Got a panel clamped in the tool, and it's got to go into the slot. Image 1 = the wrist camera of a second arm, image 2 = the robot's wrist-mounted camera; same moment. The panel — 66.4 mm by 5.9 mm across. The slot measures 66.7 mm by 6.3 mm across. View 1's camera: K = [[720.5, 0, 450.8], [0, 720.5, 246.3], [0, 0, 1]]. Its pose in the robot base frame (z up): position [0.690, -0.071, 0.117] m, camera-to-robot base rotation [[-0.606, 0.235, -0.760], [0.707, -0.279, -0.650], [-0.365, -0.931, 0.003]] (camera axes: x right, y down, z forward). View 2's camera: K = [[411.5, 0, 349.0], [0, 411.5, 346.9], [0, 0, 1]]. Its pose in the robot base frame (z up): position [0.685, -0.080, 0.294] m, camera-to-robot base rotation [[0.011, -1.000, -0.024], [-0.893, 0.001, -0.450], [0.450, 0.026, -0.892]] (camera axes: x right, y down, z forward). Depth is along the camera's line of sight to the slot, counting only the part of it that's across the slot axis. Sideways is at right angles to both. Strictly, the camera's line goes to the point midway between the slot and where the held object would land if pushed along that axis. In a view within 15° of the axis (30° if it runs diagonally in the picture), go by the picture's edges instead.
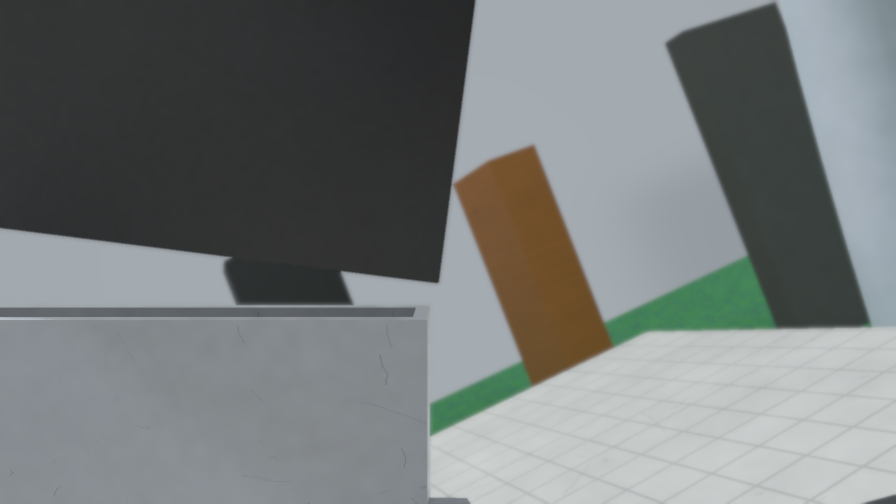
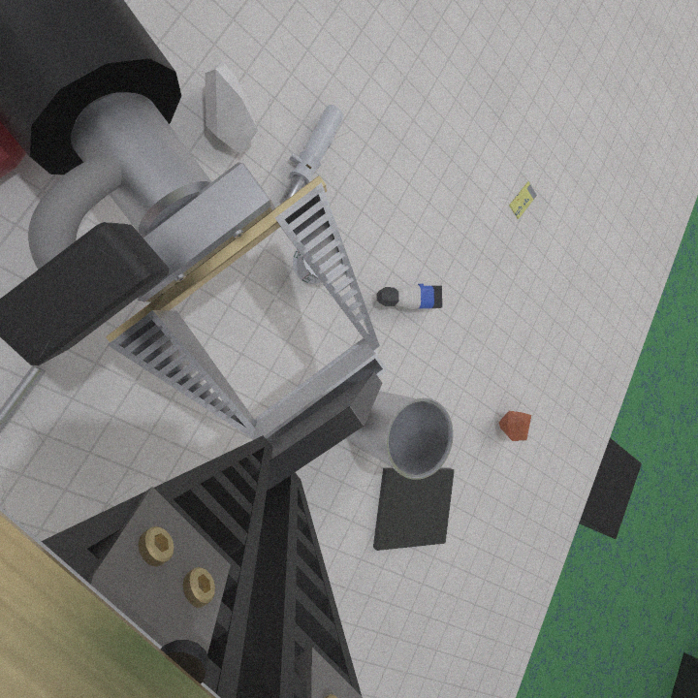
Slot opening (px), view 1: (112, 312)
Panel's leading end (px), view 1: (142, 236)
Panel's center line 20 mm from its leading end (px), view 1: (138, 51)
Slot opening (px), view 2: (319, 408)
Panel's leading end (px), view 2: (315, 420)
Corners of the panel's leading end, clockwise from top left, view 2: (251, 456), (374, 371), (382, 383), (259, 467)
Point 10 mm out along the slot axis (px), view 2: (320, 416)
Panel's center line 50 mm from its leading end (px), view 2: (279, 458)
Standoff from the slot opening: 8 mm
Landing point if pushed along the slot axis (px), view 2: (314, 413)
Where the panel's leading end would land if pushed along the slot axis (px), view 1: (145, 310)

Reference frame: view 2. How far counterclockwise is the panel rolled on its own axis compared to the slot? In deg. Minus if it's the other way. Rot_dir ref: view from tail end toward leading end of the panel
-1

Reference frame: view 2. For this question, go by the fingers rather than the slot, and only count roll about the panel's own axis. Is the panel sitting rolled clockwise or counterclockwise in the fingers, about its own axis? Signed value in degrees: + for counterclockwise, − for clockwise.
+1

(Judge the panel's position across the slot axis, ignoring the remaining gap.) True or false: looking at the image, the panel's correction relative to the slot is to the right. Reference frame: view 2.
True

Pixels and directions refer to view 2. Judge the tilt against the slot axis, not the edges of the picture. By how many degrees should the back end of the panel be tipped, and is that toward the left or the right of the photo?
14°, toward the right.

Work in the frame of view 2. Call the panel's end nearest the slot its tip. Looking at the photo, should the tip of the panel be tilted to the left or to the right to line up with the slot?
To the left.

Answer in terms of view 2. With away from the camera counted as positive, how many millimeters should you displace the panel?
-2 mm

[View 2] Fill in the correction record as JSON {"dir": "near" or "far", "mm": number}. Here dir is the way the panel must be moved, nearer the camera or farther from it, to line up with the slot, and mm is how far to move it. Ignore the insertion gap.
{"dir": "near", "mm": 2}

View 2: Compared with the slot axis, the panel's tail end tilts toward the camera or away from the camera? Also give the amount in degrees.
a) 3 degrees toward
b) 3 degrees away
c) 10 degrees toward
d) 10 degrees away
c
